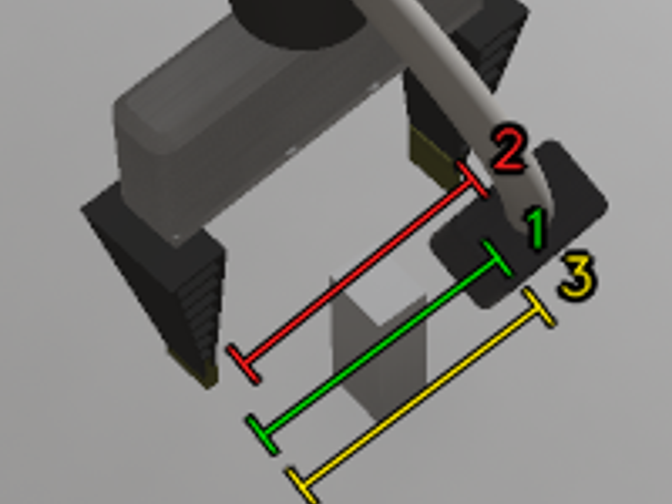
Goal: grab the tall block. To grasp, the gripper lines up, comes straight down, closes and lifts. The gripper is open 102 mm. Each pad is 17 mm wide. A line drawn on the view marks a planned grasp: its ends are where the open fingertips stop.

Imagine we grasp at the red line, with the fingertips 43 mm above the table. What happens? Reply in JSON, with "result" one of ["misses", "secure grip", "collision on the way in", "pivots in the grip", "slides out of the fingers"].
{"result": "secure grip"}
